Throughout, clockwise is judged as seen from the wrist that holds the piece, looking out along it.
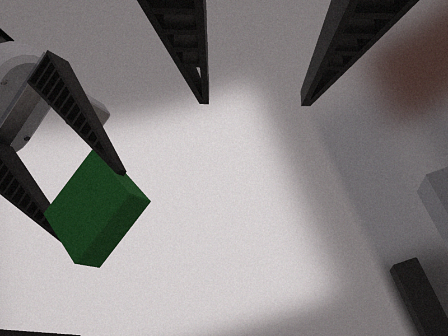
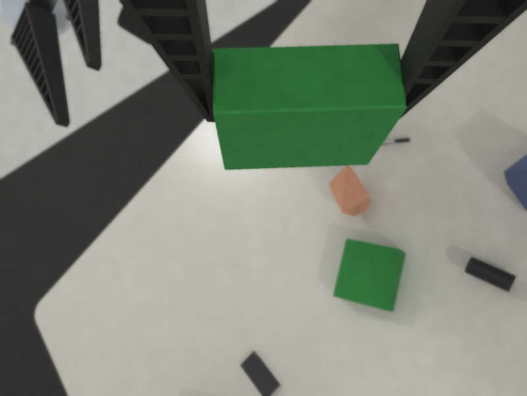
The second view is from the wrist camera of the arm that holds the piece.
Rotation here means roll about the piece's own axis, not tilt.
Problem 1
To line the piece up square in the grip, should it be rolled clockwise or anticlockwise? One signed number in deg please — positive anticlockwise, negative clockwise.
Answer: -3

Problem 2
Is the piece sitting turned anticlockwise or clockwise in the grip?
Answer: Anticlockwise

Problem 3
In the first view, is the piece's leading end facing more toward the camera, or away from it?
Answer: Toward
